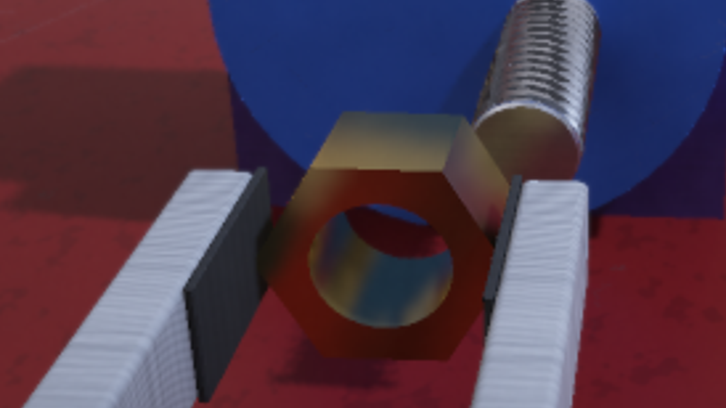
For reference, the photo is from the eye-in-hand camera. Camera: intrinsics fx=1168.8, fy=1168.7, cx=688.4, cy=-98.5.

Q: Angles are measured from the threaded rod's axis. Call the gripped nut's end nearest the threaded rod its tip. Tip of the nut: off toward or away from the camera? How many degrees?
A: Away, 2°
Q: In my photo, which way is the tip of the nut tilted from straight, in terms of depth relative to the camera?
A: Away from the camera
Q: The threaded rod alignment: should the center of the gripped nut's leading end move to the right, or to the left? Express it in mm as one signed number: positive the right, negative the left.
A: 12.5
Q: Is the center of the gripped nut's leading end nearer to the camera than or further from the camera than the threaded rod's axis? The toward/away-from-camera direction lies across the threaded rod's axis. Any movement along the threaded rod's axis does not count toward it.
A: Further
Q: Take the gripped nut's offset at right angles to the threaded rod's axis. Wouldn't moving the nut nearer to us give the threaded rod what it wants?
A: Yes
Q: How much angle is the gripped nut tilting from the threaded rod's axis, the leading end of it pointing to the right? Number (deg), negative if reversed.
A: 1
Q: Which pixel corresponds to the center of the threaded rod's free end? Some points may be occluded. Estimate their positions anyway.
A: (523, 153)
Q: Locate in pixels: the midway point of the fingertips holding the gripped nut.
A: (393, 222)
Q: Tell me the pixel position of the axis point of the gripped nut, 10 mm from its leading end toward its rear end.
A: (388, 248)
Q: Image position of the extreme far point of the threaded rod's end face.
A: (509, 197)
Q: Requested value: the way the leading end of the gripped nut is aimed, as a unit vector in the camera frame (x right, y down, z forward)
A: [0.00, -0.30, 0.95]
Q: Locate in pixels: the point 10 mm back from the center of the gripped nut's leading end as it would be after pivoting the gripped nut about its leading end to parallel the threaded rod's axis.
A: (388, 251)
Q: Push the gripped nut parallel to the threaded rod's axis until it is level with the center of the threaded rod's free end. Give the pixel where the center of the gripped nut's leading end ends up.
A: (423, 160)
